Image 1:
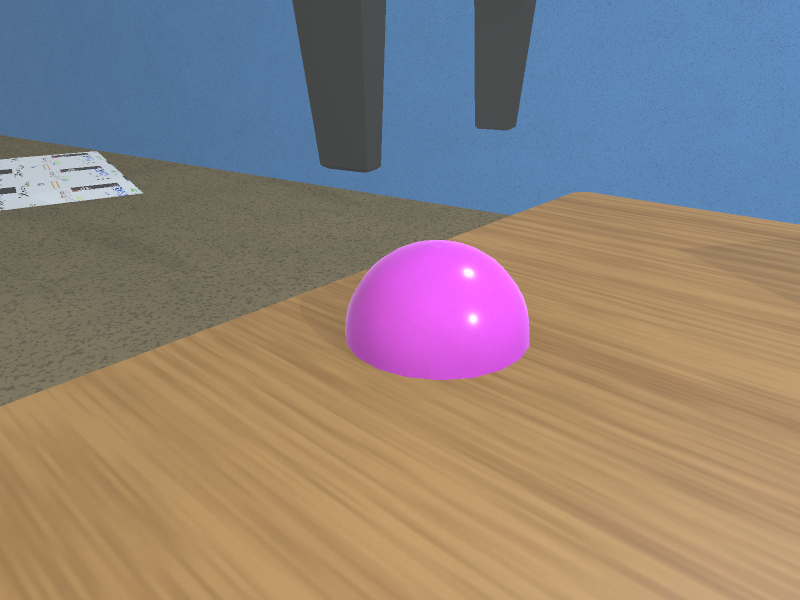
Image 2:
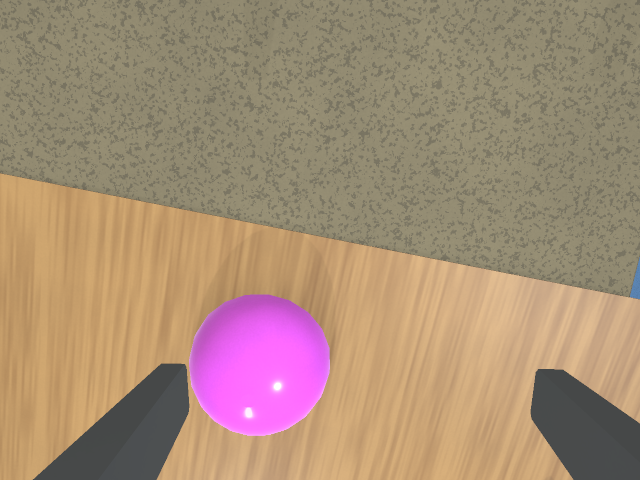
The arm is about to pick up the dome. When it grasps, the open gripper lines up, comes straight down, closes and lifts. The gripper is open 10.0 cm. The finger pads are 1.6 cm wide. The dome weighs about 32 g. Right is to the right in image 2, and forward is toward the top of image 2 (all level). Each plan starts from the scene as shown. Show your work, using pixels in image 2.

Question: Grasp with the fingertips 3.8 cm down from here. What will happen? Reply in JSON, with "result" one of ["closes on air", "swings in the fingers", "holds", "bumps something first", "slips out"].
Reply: Open fingertips: (221, 330) and (483, 333)
Their height above the table: 1.5 cm
Way in: a finger hits the dome at (216, 356).
Answer: {"result": "bumps something first"}

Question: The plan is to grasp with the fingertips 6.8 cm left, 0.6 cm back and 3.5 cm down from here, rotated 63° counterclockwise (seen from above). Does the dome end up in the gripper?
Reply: Open fingertips: (126, 449) and (228, 235)
Their height above the table: 1.8 cm
Way in: clear.
Between the pads: nothing. They close 0.2 cm to the side of it.
Answer: No.
